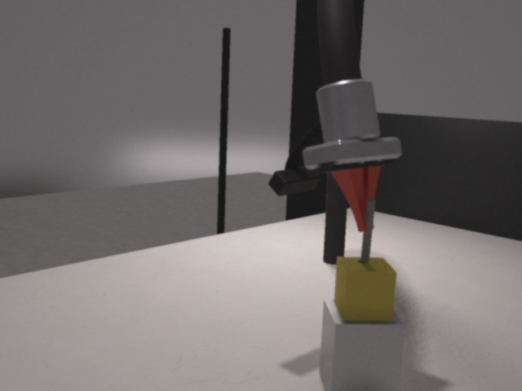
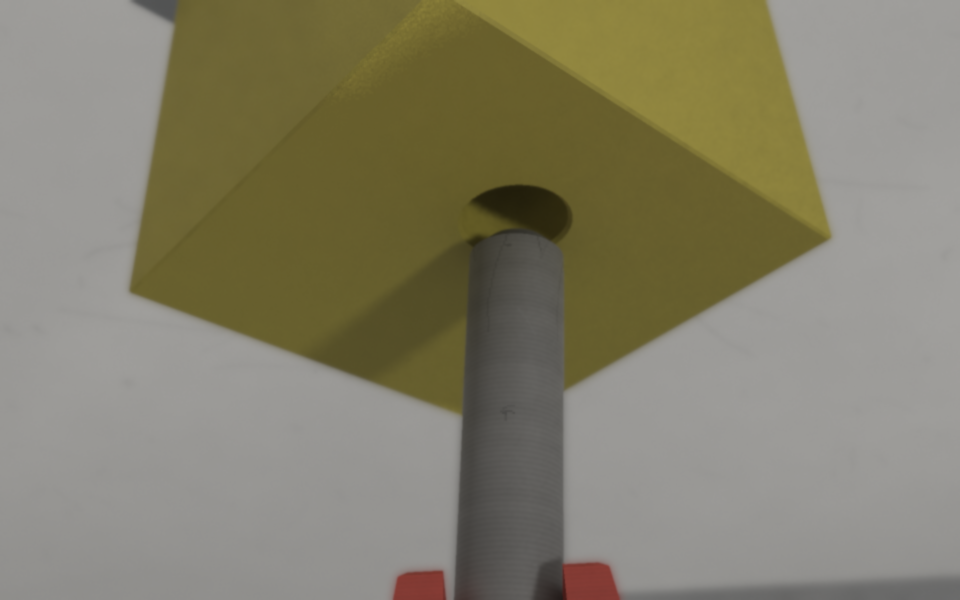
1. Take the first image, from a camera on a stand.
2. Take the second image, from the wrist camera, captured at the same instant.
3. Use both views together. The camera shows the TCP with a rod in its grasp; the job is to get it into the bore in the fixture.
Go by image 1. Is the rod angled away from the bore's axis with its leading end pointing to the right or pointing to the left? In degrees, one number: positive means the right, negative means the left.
-1
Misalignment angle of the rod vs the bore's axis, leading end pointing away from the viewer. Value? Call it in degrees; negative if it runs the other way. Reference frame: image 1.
6
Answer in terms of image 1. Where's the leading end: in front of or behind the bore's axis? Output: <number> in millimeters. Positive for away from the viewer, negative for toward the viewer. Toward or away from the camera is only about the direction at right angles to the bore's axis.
-1.7
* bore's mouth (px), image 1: (362, 261)
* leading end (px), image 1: (364, 262)
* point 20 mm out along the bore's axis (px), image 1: (363, 244)
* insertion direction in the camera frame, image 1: [-0.04, 0.98, 0.17]
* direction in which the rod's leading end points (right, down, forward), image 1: [-0.05, 0.96, 0.28]
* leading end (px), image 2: (516, 244)
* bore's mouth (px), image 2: (515, 222)
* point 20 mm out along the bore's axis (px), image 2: (527, 389)
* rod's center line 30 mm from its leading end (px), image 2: (510, 517)
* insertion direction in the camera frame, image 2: [-0.04, -0.82, 0.57]
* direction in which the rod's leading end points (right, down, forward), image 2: [0.04, -0.87, 0.50]
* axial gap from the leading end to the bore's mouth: 0.5 mm
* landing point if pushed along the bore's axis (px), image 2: (516, 241)
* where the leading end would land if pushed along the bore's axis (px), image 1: (364, 262)
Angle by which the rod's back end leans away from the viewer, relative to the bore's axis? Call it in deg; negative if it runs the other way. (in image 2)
4
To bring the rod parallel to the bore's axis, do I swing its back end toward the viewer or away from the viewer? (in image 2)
toward
